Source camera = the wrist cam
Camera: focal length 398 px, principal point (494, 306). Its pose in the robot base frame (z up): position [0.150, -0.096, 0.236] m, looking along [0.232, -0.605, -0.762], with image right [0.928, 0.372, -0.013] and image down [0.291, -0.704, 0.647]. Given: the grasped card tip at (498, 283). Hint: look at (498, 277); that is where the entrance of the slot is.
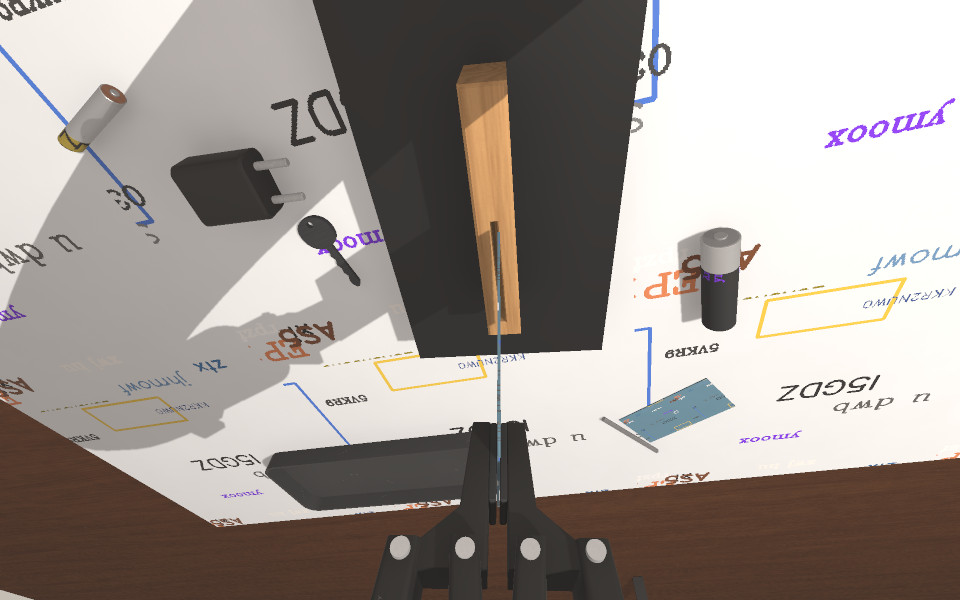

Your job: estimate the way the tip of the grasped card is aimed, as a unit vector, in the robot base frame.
[-0.02, 0.04, -1.00]

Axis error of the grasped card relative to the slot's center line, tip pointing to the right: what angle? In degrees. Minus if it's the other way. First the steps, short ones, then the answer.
Tip at (498, 283)
50 mm back along its center line: (498, 372)
If it were straight, that would be at (497, 368)
The difference has a component of 0.6 px to the right
At about 2.81 px/mm, that's 0.6 / 2.81 = 0.2 mm
Its rear end leans asin(0.2 / 50) = 0° that way
Final answer: 0

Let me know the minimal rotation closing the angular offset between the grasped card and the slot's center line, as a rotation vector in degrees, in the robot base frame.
[-2, -1, 0]

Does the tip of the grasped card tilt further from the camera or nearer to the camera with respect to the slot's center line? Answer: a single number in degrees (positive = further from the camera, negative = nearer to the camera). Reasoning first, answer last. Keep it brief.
If it were straight, the grasped card would be seen about 37° from end-on
It's seen about 40° from end-on
Its rear end leans 40 - 37 = 3° further from the camera, so its tip points nearer to the camera
Final answer: -3

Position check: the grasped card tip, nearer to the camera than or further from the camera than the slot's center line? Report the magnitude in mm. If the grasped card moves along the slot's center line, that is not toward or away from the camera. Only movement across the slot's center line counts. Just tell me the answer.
Further, 0.2 mm

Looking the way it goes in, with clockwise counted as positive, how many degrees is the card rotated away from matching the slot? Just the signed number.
+5

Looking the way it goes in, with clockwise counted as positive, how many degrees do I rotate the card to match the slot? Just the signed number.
-5

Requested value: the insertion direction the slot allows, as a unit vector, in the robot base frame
[0.00, 0.00, -1.00]

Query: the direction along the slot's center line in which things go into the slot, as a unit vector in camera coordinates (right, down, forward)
[0.01, -0.65, 0.76]

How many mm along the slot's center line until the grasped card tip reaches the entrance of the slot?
4.1 mm

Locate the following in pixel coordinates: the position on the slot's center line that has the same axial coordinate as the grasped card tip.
(498, 282)

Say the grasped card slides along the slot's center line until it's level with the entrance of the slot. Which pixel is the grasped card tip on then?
(498, 277)

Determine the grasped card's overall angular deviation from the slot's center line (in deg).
3°
